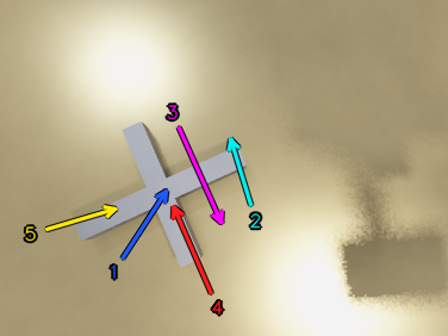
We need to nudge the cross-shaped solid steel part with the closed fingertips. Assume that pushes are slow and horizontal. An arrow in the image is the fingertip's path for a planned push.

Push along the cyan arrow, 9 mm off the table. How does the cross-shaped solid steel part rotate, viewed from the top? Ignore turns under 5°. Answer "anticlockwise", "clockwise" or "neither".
anticlockwise
